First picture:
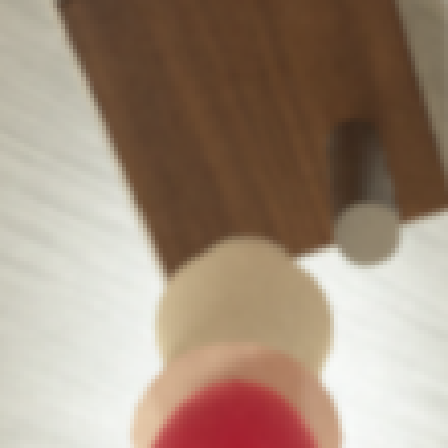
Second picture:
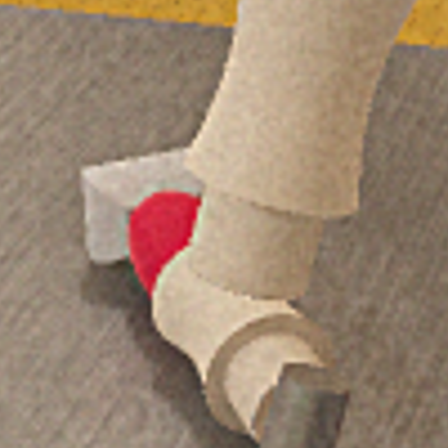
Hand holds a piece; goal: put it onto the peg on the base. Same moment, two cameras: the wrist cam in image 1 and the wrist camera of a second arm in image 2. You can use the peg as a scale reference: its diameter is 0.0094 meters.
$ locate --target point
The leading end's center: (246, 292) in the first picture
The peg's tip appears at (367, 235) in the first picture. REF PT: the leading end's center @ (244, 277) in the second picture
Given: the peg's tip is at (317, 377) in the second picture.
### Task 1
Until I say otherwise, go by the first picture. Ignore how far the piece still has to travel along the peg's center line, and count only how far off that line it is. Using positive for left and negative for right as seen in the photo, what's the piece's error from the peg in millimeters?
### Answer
+17 mm
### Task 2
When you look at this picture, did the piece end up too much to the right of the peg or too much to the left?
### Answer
left
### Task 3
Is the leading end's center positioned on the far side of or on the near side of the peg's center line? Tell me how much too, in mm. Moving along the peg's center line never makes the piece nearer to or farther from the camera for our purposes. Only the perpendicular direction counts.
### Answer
5 mm to the far side
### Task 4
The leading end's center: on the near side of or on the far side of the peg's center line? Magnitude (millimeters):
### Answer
5 mm to the far side
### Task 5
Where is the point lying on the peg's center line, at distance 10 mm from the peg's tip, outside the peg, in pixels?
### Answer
(372, 261)
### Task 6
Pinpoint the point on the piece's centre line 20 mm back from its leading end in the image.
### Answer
(242, 354)
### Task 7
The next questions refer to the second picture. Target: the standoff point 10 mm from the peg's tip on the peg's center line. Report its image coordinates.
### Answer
(338, 304)
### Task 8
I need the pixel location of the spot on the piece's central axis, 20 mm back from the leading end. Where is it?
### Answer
(285, 133)
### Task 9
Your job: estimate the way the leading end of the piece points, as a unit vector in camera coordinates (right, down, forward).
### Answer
[-0.26, 0.91, 0.31]
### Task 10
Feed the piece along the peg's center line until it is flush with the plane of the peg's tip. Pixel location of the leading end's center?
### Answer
(232, 321)
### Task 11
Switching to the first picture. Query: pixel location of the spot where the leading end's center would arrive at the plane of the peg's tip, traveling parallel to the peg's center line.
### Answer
(248, 275)
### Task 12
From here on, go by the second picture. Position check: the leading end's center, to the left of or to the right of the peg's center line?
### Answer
left
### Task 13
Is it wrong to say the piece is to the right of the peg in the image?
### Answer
Yes
